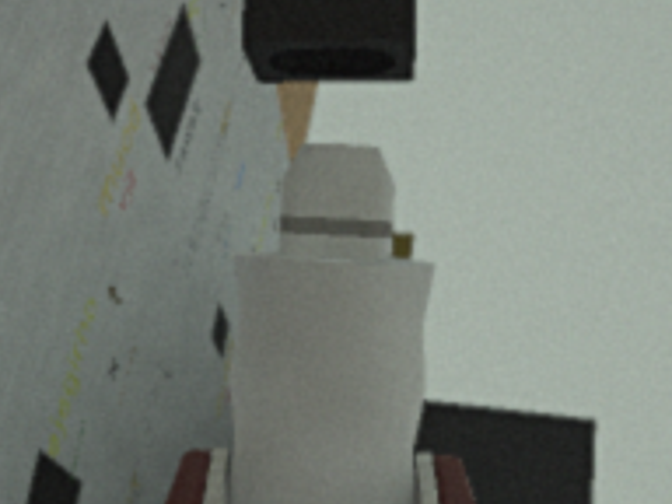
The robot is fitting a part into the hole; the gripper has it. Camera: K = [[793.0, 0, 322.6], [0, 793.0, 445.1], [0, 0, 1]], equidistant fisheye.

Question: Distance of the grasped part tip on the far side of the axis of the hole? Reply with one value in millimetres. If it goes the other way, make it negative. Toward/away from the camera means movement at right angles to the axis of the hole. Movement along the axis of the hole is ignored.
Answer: 1
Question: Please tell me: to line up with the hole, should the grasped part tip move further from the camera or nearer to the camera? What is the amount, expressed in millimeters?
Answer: nearer, 1 mm
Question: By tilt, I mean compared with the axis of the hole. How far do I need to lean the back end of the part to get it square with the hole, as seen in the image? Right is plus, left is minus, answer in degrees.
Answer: 2°
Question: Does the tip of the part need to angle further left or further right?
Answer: Further left
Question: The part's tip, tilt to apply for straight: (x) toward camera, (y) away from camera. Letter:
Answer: y
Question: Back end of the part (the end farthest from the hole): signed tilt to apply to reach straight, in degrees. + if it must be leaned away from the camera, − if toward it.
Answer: -13°
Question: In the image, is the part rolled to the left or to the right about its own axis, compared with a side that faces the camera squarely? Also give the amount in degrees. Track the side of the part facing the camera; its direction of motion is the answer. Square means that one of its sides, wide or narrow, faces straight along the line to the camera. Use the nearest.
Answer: right, 1 deg
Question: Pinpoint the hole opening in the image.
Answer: [331, 62]
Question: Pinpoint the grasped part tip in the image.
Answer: [340, 145]
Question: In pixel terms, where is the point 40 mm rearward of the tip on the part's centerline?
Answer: [323, 451]
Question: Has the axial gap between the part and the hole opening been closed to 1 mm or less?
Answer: no
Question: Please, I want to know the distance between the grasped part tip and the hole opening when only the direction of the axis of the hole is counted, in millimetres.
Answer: 11 mm
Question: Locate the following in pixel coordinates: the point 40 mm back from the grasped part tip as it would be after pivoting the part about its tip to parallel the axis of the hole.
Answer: [335, 465]
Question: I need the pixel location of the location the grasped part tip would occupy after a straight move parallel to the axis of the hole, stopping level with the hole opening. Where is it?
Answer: [341, 66]
